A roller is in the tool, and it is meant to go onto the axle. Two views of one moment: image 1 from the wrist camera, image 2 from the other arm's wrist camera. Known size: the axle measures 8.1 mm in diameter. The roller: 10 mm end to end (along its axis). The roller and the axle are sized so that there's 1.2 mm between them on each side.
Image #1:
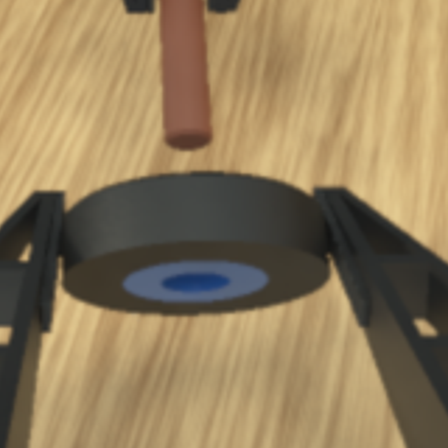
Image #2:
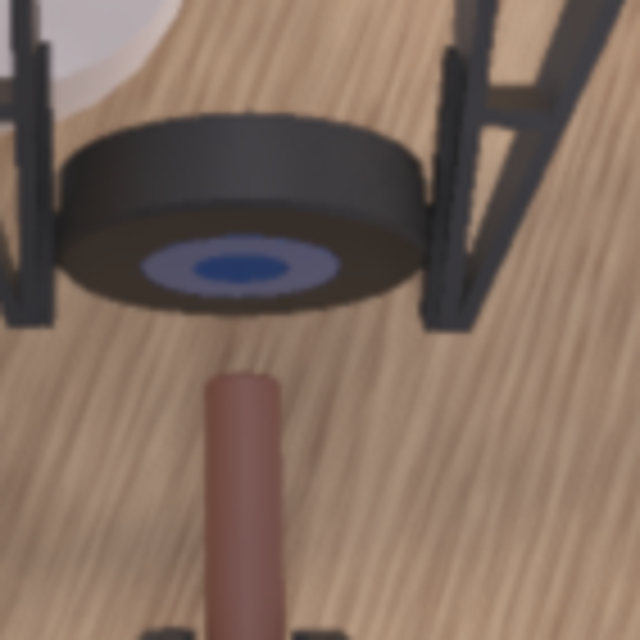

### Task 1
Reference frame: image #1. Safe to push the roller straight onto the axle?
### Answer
Yes. It's lined up and straight, so slide it straight on.
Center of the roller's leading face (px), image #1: (192, 217)
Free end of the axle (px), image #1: (188, 142)
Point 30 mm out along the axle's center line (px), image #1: (197, 337)
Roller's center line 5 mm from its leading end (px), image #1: (193, 250)
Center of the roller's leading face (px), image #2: (240, 269)
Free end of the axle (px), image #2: (242, 380)
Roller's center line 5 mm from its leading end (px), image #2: (240, 225)
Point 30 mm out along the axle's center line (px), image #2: (240, 118)
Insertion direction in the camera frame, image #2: [-0.01, 0.95, -0.32]
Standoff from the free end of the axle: 12.4 mm
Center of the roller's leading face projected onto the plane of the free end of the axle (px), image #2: (241, 380)
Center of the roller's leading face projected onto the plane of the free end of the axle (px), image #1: (188, 143)
